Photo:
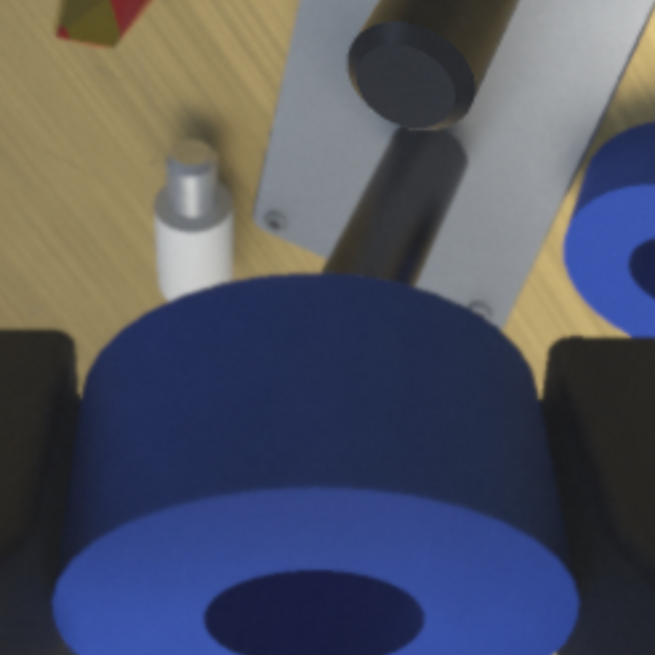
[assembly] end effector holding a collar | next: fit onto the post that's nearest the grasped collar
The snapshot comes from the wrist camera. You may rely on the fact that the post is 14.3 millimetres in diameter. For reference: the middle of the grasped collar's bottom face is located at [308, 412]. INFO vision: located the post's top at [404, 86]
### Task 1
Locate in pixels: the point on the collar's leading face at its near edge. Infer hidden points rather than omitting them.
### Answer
[377, 275]
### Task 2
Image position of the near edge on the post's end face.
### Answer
[421, 51]
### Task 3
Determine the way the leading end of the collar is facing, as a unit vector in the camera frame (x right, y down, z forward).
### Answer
[0.01, -0.64, 0.76]
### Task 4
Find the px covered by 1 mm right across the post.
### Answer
9.6
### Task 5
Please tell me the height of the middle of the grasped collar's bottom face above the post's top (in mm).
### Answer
40.6 mm
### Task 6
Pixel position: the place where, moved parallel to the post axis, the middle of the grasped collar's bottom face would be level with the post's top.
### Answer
[455, 105]
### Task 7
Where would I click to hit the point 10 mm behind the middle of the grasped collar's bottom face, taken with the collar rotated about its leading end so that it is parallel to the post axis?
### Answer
[256, 520]
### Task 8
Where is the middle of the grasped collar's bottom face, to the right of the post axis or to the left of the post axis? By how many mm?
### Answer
Right, 5.5 mm
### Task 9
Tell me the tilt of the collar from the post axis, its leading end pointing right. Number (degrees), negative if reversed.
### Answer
-23
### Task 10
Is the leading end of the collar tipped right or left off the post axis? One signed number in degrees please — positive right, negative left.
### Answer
-23
